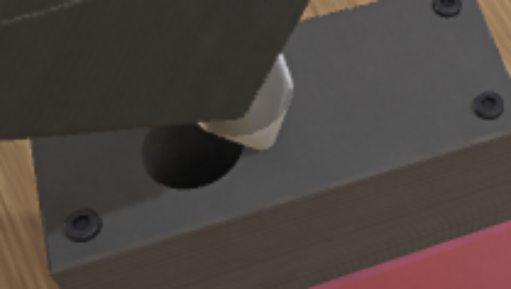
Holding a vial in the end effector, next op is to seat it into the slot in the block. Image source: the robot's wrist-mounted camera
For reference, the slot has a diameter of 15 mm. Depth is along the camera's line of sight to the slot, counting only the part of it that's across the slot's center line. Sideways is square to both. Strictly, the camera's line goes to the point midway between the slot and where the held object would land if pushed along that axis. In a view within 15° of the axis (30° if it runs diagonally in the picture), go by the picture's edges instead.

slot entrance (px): (193, 146)
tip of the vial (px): (263, 140)
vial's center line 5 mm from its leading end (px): (255, 123)
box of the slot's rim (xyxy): [141, 105, 244, 189]
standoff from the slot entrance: 0.13 cm
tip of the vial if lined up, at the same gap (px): (191, 142)
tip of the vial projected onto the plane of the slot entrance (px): (264, 144)
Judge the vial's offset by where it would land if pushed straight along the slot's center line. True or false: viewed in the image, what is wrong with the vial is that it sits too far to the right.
True
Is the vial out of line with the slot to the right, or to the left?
right
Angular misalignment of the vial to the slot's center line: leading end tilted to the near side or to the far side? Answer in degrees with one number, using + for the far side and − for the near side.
-2
